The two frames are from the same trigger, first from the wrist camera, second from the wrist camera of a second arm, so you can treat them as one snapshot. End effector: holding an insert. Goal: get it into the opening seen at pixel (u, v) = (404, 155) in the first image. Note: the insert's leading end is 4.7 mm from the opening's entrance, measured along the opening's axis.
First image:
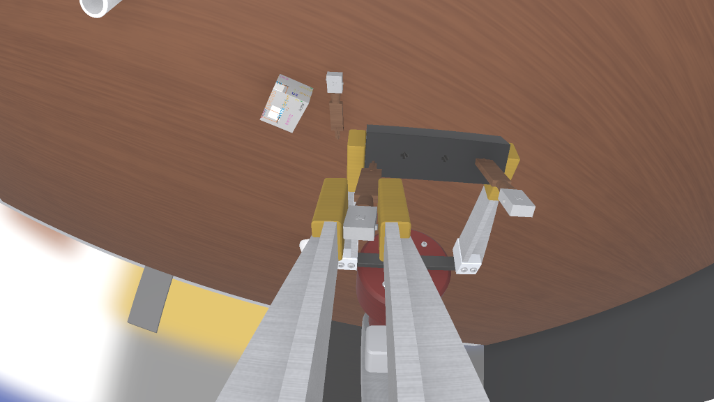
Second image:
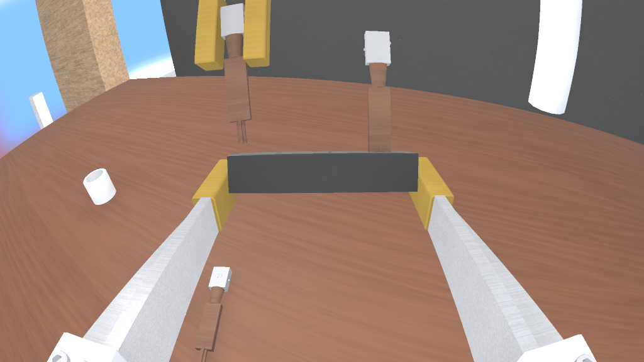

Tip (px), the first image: (373, 164)
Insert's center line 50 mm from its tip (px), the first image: (363, 211)
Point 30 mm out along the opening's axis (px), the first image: (410, 178)
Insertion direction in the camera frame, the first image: [0.03, -0.46, 0.89]
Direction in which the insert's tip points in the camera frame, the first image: [0.12, -0.46, 0.88]
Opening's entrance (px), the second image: (280, 152)
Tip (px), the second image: (242, 143)
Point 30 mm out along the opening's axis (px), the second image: (279, 86)
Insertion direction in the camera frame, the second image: [0.01, 0.99, 0.13]
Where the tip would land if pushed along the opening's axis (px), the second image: (243, 154)
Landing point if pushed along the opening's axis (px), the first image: (373, 160)

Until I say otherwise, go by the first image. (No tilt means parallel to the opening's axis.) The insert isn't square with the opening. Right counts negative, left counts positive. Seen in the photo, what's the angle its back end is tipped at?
5°

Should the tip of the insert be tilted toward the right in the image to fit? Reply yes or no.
no

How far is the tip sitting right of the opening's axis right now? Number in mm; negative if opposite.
-16.7

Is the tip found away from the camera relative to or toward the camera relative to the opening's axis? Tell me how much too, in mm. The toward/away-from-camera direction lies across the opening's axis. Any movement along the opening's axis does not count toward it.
Away, 0.4 mm

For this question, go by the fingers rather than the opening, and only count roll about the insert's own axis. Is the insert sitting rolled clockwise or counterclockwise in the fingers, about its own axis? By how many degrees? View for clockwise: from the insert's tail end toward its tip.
Can't tell exactly from this view: somewhere between 5 degrees clockwise and 30 degrees counterclockwise. I'd look again from closer, or from another side.

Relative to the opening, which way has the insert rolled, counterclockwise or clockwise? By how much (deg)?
Unclear from this view: somewhere between 24 degrees clockwise and 12 degrees counterclockwise. I'd look again from closer, or from another side.

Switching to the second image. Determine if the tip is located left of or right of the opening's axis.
Left

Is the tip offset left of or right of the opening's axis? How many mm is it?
Left, 16.7 mm
